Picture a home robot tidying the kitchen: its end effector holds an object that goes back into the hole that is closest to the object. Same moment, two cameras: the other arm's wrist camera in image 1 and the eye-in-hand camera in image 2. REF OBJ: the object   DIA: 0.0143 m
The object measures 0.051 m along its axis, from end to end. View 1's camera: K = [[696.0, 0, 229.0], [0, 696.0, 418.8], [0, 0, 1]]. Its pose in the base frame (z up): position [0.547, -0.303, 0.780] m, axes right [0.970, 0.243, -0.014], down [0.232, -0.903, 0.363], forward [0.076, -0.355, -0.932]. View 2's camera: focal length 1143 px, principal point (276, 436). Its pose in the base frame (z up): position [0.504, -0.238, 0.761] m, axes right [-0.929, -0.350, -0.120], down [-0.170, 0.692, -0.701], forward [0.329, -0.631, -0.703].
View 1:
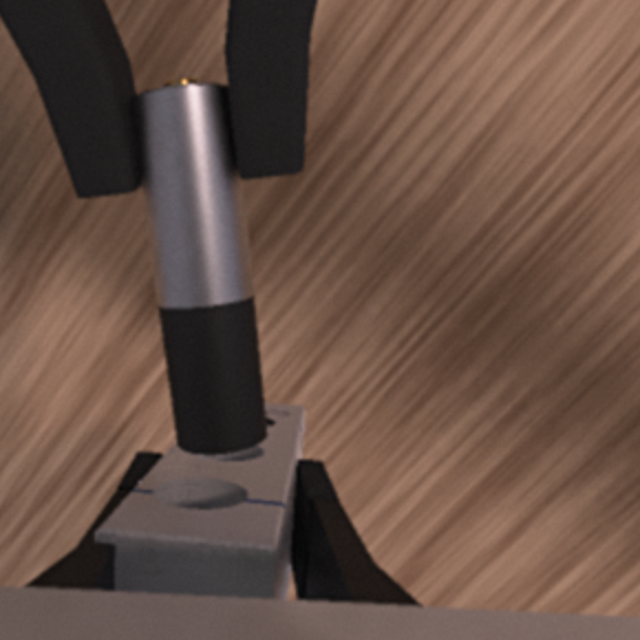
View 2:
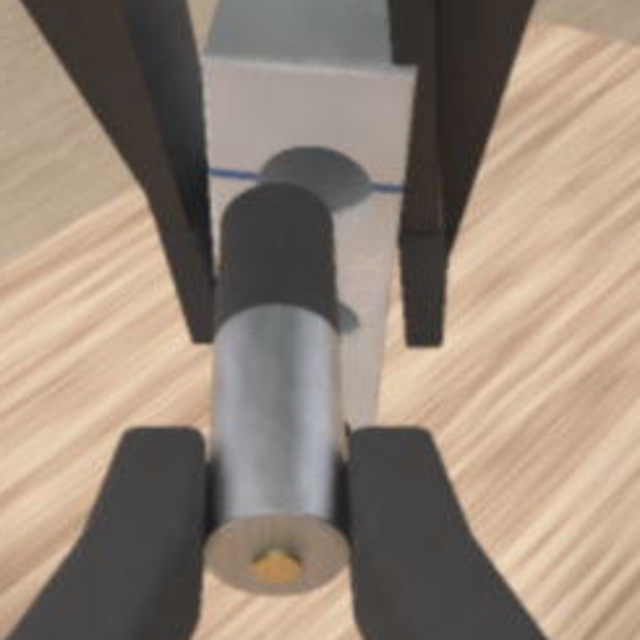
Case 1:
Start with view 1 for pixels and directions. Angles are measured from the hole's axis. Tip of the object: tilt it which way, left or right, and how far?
9° to the left
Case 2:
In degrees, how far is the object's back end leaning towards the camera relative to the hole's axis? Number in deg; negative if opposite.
5
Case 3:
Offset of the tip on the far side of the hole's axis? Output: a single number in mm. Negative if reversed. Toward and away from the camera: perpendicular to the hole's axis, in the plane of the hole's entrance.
-3
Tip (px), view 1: (222, 440)
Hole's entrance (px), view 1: (200, 492)
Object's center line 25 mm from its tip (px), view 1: (203, 279)
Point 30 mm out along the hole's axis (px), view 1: (207, 308)
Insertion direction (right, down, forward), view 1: [-0.04, 0.97, 0.23]
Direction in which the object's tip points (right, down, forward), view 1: [0.11, 0.95, 0.30]
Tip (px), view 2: (276, 227)
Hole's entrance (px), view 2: (314, 193)
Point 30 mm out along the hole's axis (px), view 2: (284, 370)
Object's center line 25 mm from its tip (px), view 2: (276, 371)
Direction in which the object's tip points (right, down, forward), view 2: [0.00, -0.75, 0.66]
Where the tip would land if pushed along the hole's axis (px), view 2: (287, 174)
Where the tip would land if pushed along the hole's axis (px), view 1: (219, 500)
